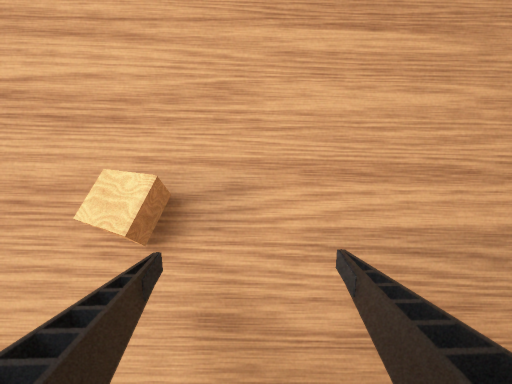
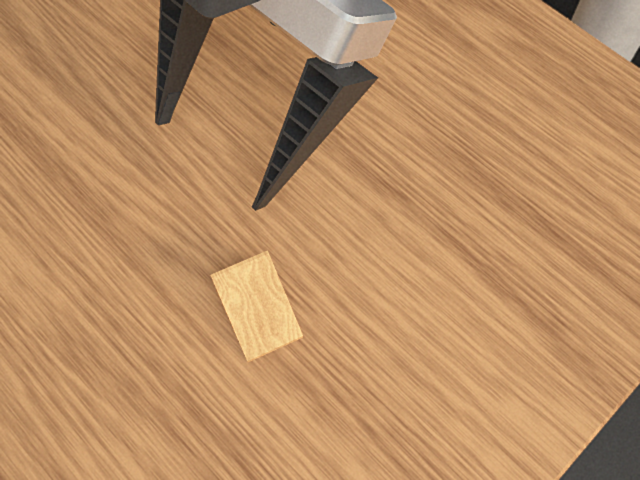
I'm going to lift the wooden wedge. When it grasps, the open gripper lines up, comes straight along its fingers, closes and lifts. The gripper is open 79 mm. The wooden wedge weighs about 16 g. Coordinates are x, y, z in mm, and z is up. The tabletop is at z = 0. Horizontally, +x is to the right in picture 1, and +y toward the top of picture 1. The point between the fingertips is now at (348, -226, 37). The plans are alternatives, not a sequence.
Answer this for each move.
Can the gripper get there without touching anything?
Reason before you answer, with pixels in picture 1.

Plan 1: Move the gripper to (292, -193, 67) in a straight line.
Path of the gripper's tip: (249, 260) to (107, 162)
Height above the table: 37 mm to 67 mm
Nothing is in the way.
Answer: Yes.

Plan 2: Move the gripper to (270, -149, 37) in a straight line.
Path of the gripper's tip: (249, 260) to (107, 114)
Height above the table: 37 mm to 37 mm
Nothing is in the way.
Answer: Yes.

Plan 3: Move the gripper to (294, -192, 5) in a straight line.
Path of the gripper's tip: (249, 260) to (160, 207)
Height above the table: 37 mm to 5 mm
After 24 mm, a finger hits the wooden wedge at (127, 232).
Answer: No.
